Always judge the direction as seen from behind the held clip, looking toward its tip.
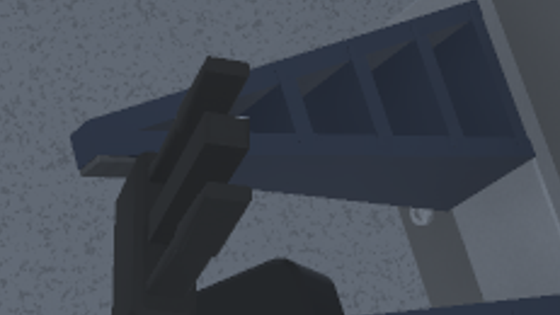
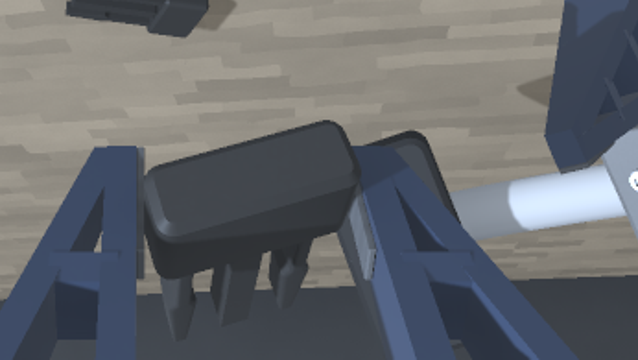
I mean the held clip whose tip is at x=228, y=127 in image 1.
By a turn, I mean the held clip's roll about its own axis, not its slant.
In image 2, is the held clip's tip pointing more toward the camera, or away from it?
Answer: away
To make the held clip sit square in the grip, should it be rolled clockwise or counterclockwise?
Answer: clockwise
